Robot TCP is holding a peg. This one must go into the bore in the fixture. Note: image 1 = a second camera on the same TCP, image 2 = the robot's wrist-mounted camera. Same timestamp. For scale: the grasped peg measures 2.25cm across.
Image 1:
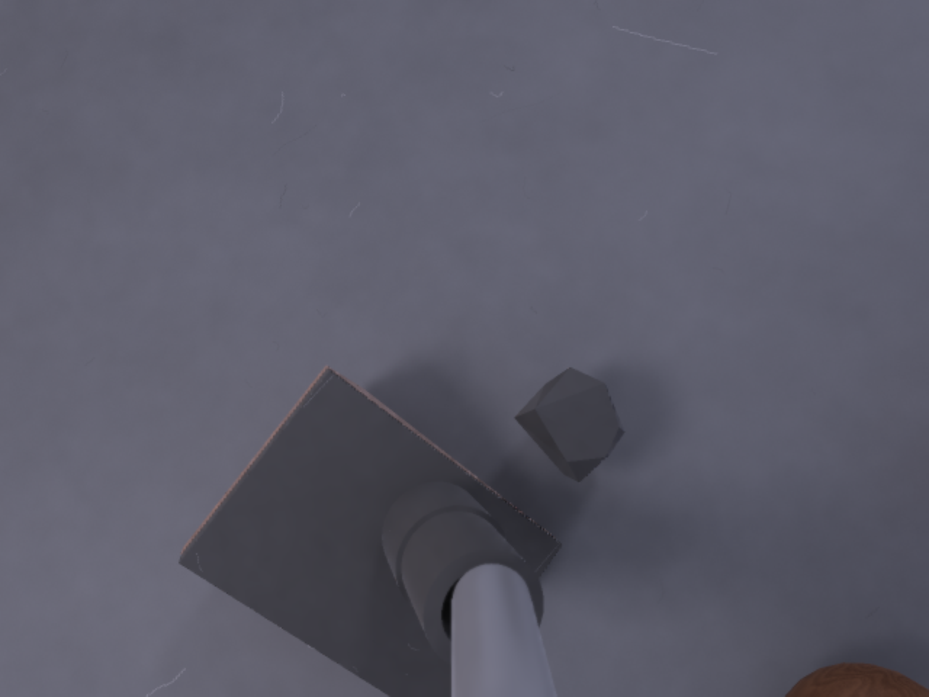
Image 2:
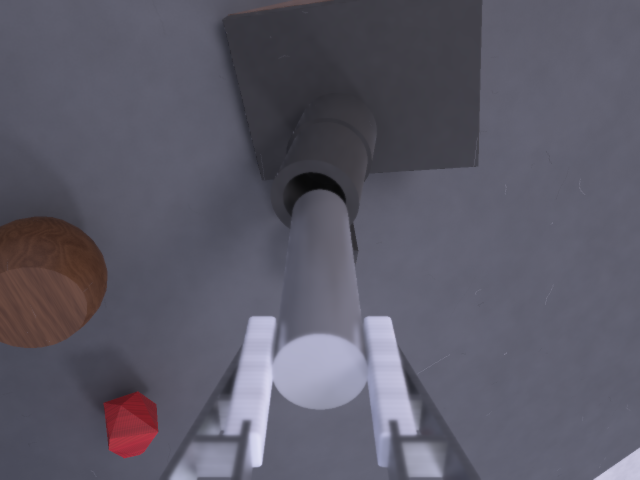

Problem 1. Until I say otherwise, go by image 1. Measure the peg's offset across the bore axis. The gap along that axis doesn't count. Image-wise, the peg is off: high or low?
High

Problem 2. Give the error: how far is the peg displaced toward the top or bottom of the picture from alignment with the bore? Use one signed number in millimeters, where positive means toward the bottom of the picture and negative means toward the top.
-4.8 mm

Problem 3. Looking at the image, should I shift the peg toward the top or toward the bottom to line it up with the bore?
Shift it toward the bottom of the image.

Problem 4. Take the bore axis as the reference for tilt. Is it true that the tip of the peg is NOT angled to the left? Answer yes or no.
yes

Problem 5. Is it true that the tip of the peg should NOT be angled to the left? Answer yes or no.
no

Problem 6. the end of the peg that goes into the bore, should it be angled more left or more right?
left
